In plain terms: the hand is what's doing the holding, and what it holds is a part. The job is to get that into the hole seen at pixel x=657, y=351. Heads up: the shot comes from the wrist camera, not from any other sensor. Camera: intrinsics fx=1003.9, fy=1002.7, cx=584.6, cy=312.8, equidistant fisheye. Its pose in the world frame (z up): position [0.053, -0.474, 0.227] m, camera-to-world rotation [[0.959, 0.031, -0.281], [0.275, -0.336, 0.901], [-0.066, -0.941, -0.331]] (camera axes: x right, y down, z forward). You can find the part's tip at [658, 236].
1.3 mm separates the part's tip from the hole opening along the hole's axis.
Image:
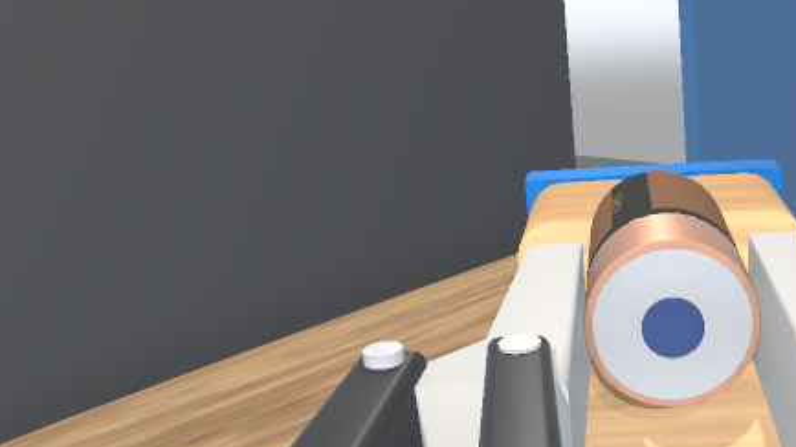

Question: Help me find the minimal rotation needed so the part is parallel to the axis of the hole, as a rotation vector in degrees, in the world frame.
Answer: [0, 0, 0]

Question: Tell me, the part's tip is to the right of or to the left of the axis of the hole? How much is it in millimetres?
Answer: right, 3 mm

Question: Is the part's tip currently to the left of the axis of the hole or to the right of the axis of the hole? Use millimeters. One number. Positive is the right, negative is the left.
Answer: 3

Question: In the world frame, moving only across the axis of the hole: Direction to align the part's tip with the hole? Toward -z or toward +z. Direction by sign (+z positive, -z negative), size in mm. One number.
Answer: -24

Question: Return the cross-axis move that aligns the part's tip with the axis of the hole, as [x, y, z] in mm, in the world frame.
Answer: [-1.2, -0.3, -24.2]

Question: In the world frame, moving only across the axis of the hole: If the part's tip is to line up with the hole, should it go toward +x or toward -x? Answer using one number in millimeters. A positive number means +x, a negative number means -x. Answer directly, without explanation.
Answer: -1

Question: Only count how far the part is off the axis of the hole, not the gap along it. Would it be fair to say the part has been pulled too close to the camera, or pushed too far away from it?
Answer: pulled

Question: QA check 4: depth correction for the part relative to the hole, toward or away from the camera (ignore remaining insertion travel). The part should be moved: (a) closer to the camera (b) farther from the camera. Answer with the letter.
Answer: b

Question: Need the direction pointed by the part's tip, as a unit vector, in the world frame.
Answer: [-0.25, 0.97, 0.00]

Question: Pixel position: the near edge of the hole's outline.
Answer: [648, 287]

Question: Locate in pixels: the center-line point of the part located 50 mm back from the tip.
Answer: [672, 326]

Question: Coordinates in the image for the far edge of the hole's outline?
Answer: [665, 412]

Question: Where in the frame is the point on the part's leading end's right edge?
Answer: [724, 227]

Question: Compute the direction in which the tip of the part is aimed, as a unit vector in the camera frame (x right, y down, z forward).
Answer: [0.03, -0.33, 0.94]

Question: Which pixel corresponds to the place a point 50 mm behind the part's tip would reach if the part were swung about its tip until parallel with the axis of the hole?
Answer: [672, 326]

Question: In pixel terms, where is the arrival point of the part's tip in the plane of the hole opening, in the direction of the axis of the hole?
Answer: [657, 234]
